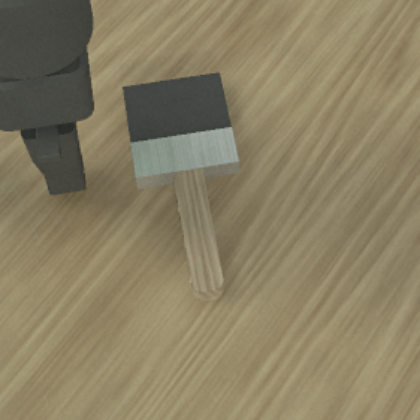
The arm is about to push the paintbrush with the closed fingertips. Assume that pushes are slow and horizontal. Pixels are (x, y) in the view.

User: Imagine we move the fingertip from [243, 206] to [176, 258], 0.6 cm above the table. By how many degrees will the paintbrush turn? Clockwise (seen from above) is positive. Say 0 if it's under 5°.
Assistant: 22
